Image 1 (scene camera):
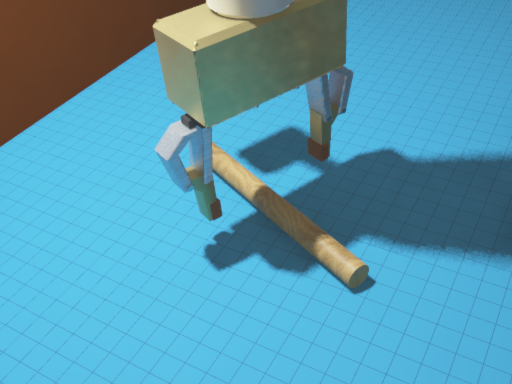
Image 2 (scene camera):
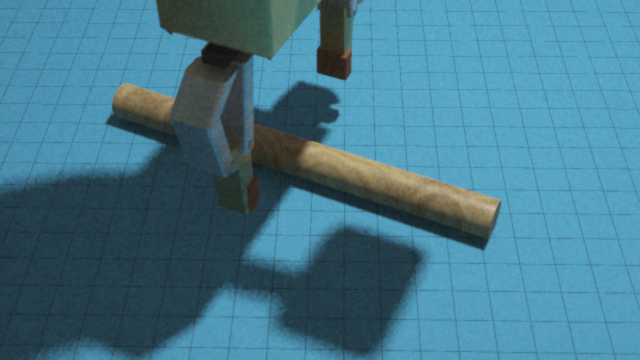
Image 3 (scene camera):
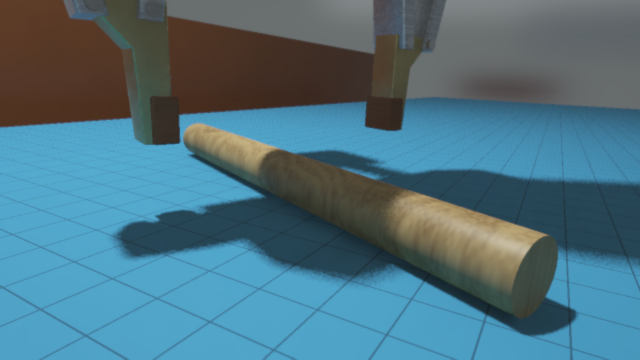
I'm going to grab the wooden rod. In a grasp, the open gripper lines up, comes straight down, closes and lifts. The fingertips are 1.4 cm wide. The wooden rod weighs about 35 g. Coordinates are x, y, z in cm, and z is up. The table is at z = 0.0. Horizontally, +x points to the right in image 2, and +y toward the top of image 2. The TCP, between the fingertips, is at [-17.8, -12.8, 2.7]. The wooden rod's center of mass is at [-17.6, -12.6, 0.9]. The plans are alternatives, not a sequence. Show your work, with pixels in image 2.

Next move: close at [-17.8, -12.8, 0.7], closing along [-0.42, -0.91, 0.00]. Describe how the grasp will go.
Open fingertips: [246, 224] and [330, 107]
Their height above the table: 0.7 cm
Way in: clear.
The fingers overlap it by 1.2 cm from their tips.
Width at the pads: 1.8 cm
Once gripped, the pads press on it head-on.
Weight: about 35 g
Center of mass: [294, 155], 0.0 cm horizontally from the middle of where it's gripped
The pads can hold that.
Answer: It's held firmly, and lifts cleanly.

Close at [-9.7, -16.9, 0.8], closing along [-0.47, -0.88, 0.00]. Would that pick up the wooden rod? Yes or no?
Open fingertips: [421, 289] and [497, 158]
Their height above the table: 0.8 cm
Way in: clear.
The fingers overlap it by 1.1 cm from their tips.
Width at the pads: 1.9 cm
Once gripped, the pads press on it head-on.
Weight: about 35 g
Center of mass: [294, 155], 9.0 cm horizontally from the middle of where it's gripped
The pads can hold that.
Answer: Yes

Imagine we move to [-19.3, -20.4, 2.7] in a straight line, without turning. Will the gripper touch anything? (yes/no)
Path of the gripper's tip: [290, 131] to [250, 250]
Height above the table: 2.7 cm to 2.7 cm
Nothing is in the way.
Answer: no

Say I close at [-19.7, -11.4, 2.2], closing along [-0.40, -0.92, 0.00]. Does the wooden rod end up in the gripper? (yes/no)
Open fingertips: [205, 182] and [292, 69]
Their height above the table: 2.2 cm
Way in: clear.
Between the pads: nothing. They close 0.3 cm short of it.
Answer: no

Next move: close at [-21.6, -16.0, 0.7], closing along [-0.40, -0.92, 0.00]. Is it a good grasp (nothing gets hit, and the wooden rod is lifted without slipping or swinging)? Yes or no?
Open fingertips: [156, 279] and [254, 146]
Their height above the table: 0.7 cm
Way in: a finger hits the wooden rod at [240, 124].
Answer: No
